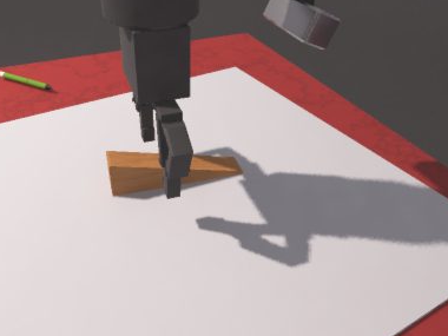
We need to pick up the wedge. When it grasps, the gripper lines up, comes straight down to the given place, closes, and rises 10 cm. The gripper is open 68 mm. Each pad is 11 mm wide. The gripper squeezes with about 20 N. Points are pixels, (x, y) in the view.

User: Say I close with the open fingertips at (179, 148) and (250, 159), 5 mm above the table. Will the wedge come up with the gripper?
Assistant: No
